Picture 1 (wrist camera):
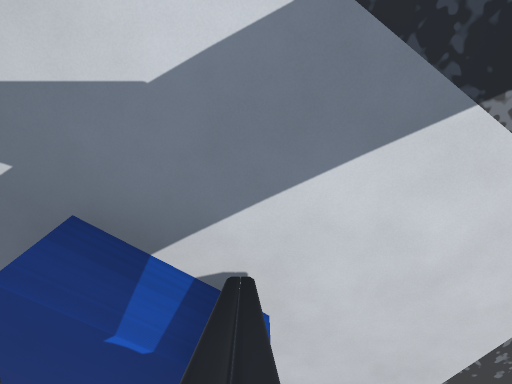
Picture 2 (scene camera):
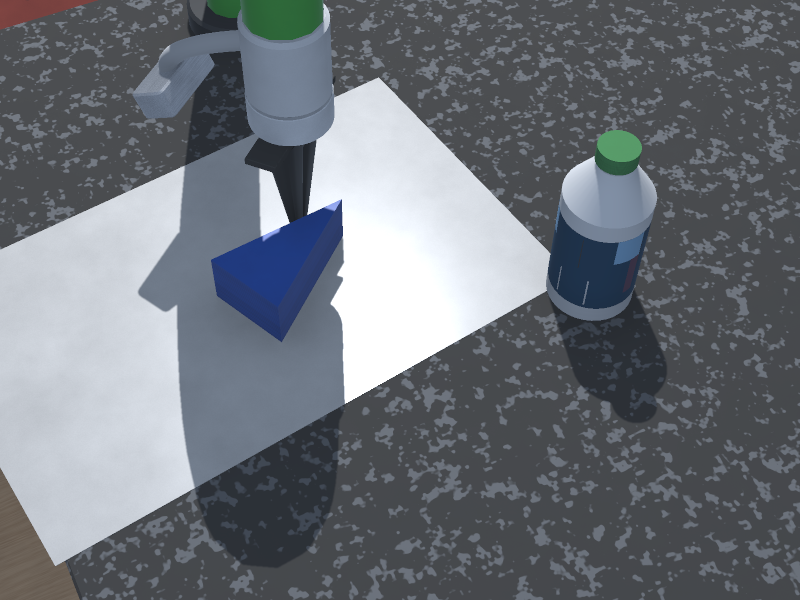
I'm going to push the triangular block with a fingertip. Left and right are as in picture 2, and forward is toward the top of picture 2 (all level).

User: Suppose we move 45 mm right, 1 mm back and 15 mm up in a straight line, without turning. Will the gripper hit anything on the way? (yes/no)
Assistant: yes
